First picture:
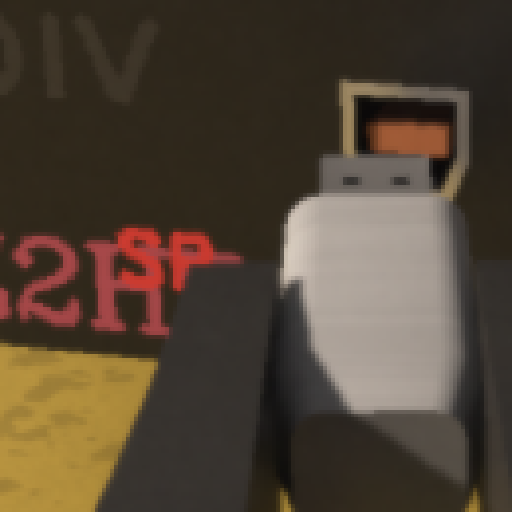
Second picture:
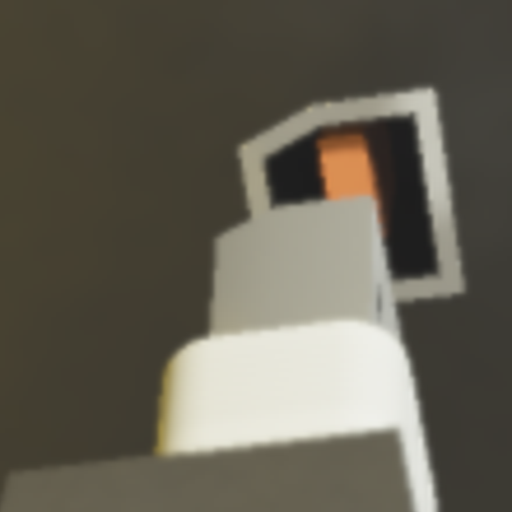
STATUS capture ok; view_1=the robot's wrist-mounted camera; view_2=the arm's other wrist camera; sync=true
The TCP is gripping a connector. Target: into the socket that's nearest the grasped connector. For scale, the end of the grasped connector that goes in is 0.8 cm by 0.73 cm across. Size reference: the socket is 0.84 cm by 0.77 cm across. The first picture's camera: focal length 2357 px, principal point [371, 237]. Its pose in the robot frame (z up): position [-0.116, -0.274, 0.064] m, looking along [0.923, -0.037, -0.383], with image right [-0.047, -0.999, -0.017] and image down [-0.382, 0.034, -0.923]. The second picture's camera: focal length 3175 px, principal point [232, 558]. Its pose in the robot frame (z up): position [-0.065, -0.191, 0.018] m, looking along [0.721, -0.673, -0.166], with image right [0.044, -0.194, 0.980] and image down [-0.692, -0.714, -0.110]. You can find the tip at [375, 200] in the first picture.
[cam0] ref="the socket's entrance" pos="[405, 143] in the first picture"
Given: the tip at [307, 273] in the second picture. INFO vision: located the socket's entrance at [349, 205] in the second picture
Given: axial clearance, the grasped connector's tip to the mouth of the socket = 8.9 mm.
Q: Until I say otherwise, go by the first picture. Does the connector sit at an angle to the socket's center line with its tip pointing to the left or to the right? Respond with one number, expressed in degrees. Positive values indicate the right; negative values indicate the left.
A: -16
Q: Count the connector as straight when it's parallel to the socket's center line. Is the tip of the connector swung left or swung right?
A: It's swung left.
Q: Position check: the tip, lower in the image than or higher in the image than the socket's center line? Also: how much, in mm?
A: 1.3 mm lower
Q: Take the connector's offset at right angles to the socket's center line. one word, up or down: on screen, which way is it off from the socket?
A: down
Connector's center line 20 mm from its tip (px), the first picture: [377, 305]
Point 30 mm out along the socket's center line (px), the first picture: [291, 294]
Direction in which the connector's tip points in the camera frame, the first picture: [0.00, -0.37, 0.93]
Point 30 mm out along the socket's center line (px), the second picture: [297, 455]
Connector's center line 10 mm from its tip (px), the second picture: [302, 409]
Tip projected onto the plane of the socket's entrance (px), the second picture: [322, 208]
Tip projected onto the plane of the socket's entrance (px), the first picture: [405, 159]
